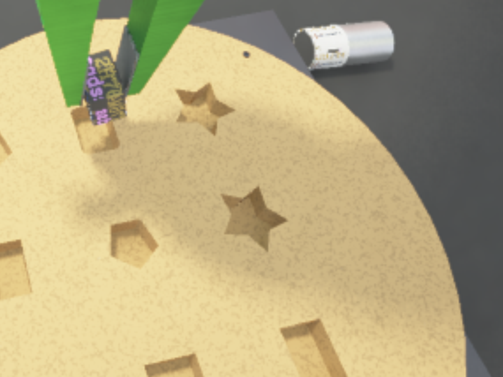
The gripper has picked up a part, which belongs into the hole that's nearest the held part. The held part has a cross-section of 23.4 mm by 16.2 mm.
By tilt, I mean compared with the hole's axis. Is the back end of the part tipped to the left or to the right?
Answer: left
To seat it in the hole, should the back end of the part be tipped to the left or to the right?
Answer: right
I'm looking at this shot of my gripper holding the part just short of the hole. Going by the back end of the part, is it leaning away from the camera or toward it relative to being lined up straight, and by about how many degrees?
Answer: Toward the camera, 5.5°
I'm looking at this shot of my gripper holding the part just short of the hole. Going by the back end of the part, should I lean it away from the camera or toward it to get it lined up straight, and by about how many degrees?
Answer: Away from the camera, 5.5°
